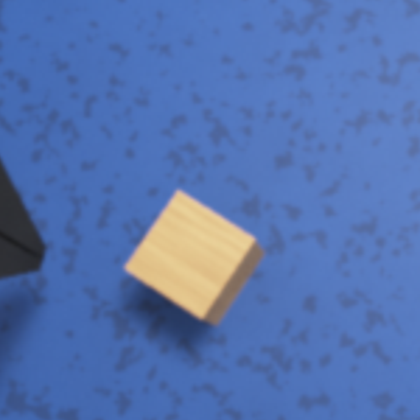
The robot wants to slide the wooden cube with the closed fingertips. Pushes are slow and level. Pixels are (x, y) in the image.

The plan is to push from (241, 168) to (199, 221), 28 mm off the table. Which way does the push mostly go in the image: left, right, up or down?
down

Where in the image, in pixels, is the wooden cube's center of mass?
(198, 260)

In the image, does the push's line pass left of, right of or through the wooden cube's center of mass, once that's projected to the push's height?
Left of it

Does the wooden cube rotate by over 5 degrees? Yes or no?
Yes
